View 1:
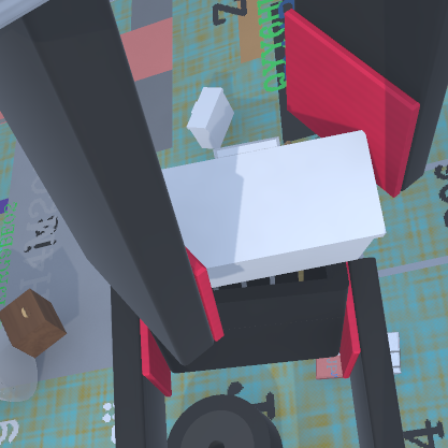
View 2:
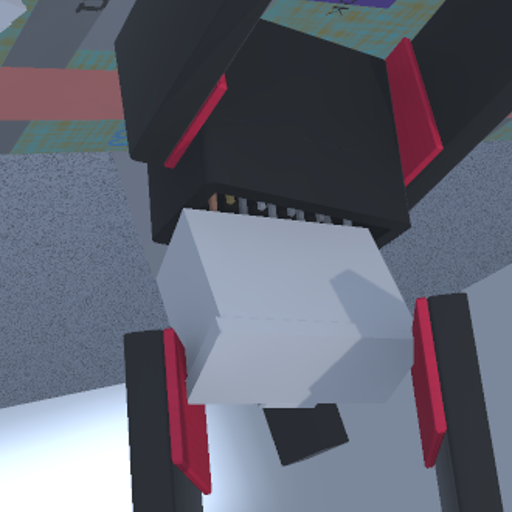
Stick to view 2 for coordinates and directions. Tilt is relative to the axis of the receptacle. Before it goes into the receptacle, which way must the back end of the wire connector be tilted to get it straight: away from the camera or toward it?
The back end must be tilted 18° away from the camera.

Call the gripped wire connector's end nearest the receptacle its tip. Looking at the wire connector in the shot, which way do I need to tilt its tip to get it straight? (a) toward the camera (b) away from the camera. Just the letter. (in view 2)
a

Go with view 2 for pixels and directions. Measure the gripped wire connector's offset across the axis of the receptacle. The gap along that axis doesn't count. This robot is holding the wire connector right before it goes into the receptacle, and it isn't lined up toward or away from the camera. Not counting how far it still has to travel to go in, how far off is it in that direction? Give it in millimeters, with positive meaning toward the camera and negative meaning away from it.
+2.0 mm

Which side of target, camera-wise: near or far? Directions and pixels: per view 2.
Near.

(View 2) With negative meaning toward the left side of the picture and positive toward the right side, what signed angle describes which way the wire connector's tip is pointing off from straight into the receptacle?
-12°

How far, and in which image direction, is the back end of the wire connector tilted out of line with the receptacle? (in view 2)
12° to the right

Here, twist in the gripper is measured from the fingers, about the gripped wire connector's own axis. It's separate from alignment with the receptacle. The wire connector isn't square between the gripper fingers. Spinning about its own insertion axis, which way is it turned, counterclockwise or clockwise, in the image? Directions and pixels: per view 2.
clockwise

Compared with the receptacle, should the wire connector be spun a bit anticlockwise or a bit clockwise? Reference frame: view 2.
clockwise

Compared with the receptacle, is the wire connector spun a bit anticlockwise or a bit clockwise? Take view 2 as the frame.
anticlockwise

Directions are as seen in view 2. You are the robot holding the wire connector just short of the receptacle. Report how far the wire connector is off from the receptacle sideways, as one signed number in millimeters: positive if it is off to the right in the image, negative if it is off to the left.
-2.7 mm

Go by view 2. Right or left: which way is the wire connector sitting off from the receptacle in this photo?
left

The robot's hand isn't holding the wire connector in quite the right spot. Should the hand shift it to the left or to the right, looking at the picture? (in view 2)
It should shift it to the right.
